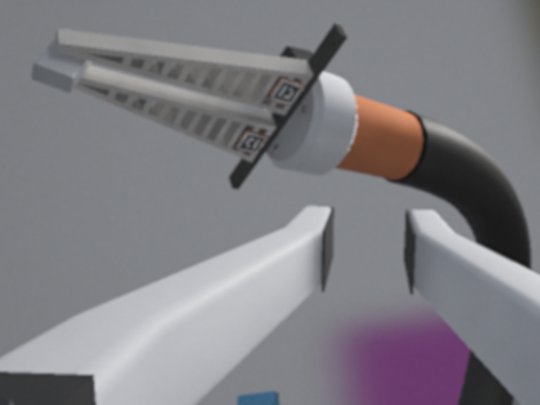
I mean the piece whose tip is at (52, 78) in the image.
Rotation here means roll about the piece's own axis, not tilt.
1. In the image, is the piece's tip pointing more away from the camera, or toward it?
Toward

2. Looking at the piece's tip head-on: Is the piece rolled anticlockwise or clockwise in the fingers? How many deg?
Anticlockwise, 8 degrees
